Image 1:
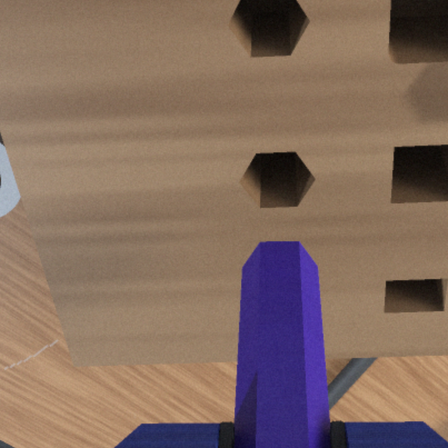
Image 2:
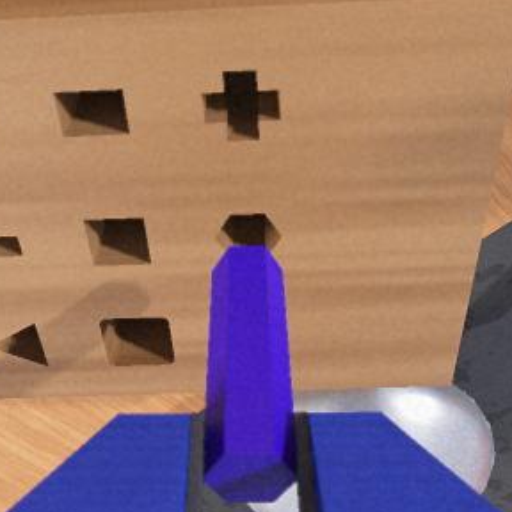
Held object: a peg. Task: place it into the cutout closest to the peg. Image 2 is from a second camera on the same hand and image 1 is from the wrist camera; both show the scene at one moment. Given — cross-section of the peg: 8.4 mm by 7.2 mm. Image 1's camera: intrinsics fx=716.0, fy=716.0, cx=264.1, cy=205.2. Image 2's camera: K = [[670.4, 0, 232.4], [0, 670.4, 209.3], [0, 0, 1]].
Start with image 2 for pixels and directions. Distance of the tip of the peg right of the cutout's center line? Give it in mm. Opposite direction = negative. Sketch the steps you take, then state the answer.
Tip at [247, 270], cutout at [248, 237]
Gap along the axis ≈ 11.1 mm
Pushed straight in, it lands at [246, 214]
Its miss has a component of 1.4 px left
Scale that way ≈ 7.5 px/mm
Offset = 1.4 / 7.5 = 0.2 mm
Answer: -0.2
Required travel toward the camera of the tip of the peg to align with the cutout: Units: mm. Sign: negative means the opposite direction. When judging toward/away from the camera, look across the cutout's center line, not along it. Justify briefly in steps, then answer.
Image 2: tip at [247, 270], cutout at [248, 237]
Image 1: tip at [280, 266], cutout at [277, 180]
Let g be the gap along the axis, d the offset away from image 2's camera, and s the offset to the right in image 2
s ≈ -0.2 mm
In image 2 it looks 3.8 mm out along the axis: 0.62 g + 0.78 d = 3.8
In image 1 it looks 9.5 mm out along the axis: 0.56 g - 0.83 d = 9.5
Solving: g = 11.1 mm, d = -4.0 mm
Answer: -4.0
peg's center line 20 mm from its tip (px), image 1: [281, 416]
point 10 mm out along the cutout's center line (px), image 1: [277, 232]
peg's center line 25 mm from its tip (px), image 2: [249, 457]
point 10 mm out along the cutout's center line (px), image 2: [249, 288]
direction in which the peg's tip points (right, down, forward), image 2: [0.01, -0.59, 0.81]
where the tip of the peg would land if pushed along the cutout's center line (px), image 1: [279, 207]
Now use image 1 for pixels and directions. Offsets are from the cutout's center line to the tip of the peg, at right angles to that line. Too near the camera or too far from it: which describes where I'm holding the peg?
Too far from it.
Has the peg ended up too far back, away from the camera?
Yes
